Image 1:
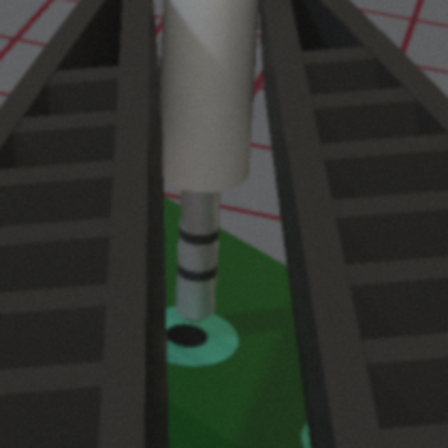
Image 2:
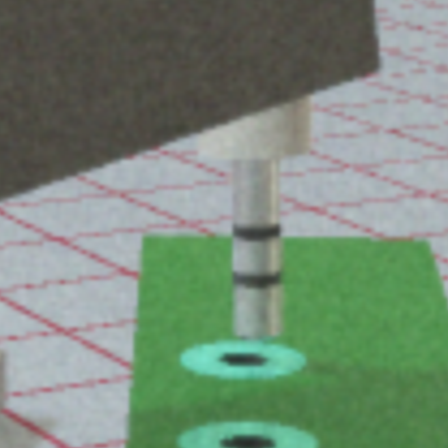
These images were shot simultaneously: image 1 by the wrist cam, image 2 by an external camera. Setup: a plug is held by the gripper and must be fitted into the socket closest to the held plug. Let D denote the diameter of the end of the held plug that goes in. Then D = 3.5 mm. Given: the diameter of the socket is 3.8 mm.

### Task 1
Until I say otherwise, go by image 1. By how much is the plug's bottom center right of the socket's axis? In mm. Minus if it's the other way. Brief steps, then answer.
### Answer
Bottom at [194, 314], socket at [186, 336]
Gap along the axis ≈ 1.6 mm
Pushed straight in, it lands at [192, 330]
Its miss has a component of 5.5 px right
Scale that way ≈ 11.24 px/mm
Offset = 5.5 / 11.24 = 0.5 mm
Answer: 0.5
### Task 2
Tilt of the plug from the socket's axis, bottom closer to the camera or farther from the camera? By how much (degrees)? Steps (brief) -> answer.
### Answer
If it were straight, the plug would be seen about 59° from end-on
It's seen about 59° from end-on
Its top leans 59 - 59 = 0°
Answer: 0°
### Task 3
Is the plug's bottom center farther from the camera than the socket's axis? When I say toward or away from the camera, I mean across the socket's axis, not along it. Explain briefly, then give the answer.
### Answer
Image 1: bottom at [194, 314], socket at [186, 336]
Image 2: bottom at [258, 338], socket at [243, 360]
Let g be the gap along the axis, d the offset away from image 1's camera, and s the offset to the right in image 1
s ≈ 0.5 mm
In image 1 it looks 1.9 mm out along the axis: 0.85 g + 0.52 d = 1.9
In image 2 it looks 1.1 mm across the axis (right is positive): 0.74 d + 0.67 s = 1.1
Solving: g = 1.6 mm, d = 1.0 mm
Answer: yes
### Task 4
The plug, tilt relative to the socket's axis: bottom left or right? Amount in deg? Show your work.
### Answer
Bottom at [194, 314]
20 mm back along its center line: [205, 106]
If it were straight, that would be at [218, 106]
The difference has a component of 12.8 px left
At about 11.51 px/mm, that's 12.8 / 11.51 = 1.1 mm
Its top leans asin(1.1 / 20) = 3° that way, so its bottom points right
Answer: right, 3°
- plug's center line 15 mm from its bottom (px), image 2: [254, 136]
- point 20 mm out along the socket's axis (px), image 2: [249, 91]
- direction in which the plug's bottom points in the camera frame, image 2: [0.03, 0.98, 0.22]
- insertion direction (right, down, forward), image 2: [-0.01, 0.97, 0.25]
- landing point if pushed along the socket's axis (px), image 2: [258, 359]
